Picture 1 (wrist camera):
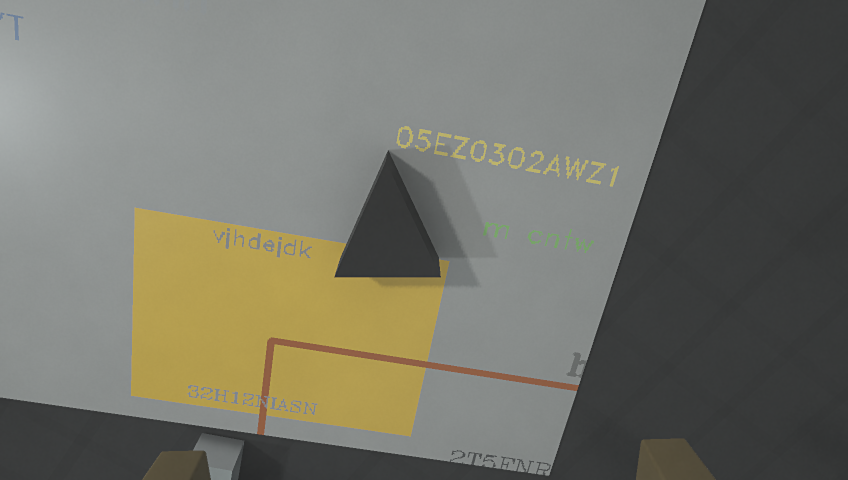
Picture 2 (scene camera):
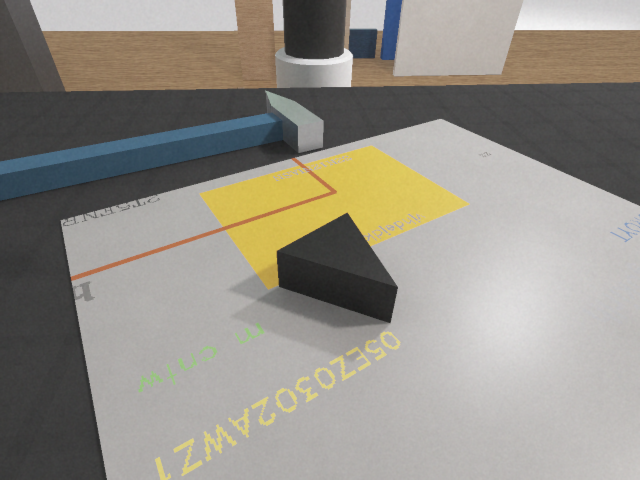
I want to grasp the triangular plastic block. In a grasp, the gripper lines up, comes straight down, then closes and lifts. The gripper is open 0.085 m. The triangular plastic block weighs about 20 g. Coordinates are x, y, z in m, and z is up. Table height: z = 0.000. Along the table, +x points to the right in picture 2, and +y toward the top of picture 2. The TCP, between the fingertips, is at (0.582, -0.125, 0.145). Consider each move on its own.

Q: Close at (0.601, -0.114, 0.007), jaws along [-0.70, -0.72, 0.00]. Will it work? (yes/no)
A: yes

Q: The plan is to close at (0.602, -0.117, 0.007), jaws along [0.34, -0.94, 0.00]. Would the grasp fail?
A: No.

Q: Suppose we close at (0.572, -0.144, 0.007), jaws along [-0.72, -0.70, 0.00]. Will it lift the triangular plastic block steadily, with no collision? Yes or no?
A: No

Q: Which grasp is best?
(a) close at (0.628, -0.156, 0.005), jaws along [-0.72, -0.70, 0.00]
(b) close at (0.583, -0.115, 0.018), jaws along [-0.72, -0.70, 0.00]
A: (b)

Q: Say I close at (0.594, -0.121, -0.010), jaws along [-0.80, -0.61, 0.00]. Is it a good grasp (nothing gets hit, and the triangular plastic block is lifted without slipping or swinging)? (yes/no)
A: no
